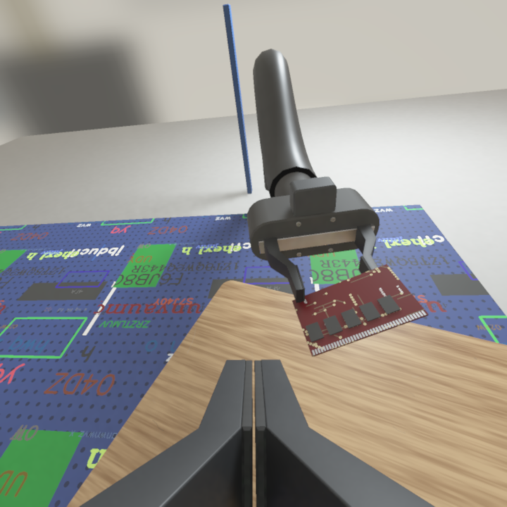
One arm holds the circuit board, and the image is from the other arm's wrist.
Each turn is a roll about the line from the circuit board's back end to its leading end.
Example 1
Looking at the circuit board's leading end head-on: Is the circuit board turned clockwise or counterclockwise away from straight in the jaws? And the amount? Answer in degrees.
15 degrees counterclockwise
